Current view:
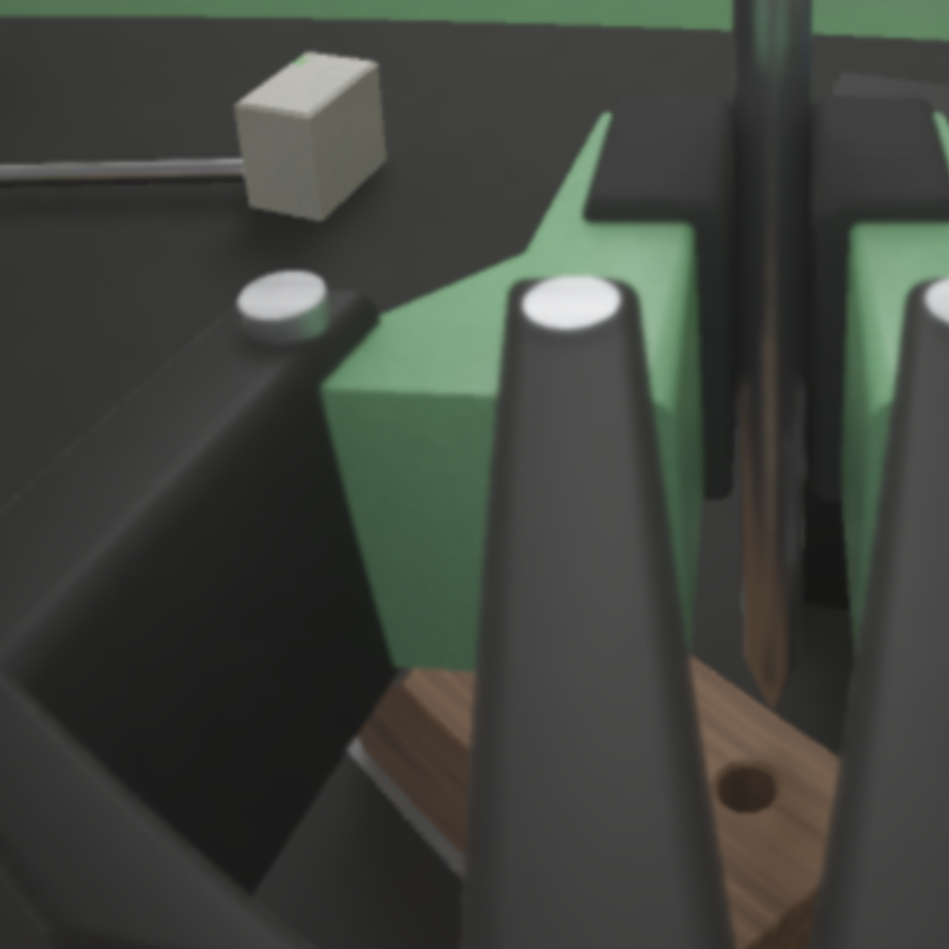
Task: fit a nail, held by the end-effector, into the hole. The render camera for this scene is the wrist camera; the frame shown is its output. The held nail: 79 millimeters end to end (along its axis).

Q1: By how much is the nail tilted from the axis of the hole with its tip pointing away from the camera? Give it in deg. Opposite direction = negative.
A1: 1.0
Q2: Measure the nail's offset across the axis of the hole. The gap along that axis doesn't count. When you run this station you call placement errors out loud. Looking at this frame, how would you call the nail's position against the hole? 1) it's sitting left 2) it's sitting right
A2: 2
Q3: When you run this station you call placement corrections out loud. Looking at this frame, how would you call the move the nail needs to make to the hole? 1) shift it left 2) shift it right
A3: 1
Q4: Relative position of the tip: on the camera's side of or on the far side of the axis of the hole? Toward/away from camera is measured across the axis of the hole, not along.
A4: far side
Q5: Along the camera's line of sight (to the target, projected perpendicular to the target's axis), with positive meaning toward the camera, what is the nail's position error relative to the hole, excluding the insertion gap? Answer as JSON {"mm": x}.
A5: {"mm": -7.5}
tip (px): (772, 704)
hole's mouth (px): (747, 786)
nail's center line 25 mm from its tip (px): (772, 521)
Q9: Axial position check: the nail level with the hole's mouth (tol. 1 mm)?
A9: no
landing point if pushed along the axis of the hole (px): (772, 728)
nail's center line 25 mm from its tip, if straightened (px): (771, 517)
